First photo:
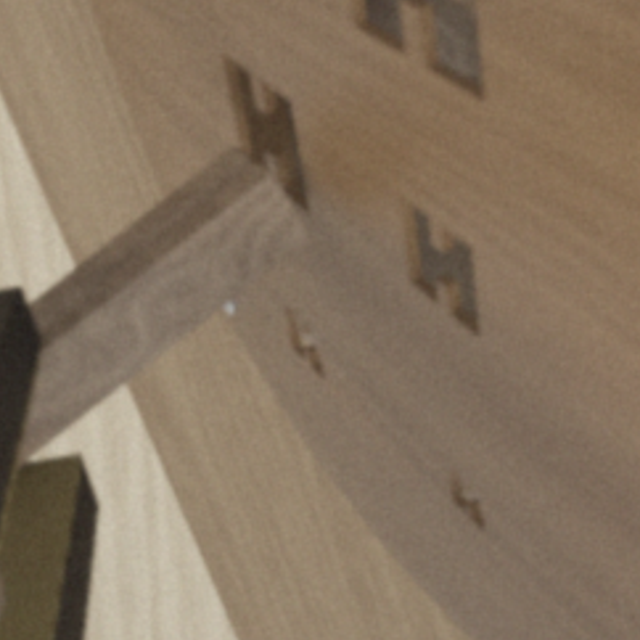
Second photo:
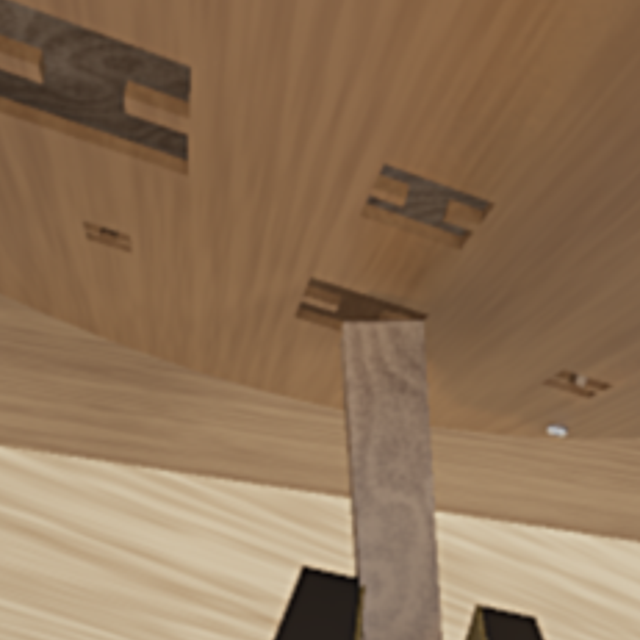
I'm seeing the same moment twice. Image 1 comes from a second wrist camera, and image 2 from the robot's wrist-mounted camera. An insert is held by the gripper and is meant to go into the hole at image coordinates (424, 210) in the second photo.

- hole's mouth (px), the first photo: (439, 266)
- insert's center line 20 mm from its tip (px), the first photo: (154, 282)
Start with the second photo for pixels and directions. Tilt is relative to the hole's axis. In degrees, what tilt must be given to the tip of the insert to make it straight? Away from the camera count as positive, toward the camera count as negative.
+4°
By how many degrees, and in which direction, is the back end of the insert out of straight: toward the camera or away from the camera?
4°, away from the camera
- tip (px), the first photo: (273, 189)
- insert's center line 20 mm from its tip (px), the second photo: (388, 468)
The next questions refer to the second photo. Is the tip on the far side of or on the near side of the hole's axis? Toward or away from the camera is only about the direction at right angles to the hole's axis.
far side
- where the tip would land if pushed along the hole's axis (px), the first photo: (304, 175)
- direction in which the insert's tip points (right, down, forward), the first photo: [0.79, -0.61, 0.07]
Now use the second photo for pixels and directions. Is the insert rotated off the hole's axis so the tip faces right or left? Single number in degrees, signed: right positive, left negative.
-16
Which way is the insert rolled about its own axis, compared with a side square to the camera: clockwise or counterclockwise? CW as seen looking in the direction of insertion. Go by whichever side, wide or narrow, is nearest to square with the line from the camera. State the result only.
clockwise
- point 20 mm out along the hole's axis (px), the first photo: (289, 341)
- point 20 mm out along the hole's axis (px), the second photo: (388, 377)
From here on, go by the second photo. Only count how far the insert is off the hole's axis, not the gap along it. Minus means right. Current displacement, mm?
2 mm
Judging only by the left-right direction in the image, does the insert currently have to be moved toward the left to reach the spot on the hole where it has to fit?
No
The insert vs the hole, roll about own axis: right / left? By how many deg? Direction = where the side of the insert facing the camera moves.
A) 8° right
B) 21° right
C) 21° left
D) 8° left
D
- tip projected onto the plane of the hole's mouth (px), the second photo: (386, 301)
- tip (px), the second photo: (379, 331)
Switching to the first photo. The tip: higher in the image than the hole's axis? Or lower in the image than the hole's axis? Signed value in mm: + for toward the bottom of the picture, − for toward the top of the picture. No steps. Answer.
-17
